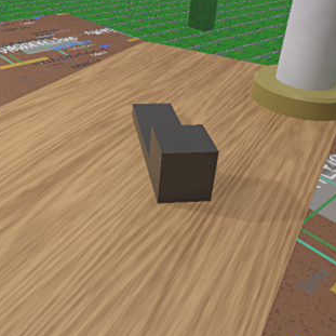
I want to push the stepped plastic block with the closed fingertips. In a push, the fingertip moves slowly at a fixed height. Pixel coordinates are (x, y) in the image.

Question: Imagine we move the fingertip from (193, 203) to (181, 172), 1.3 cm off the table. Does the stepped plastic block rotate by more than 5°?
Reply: No
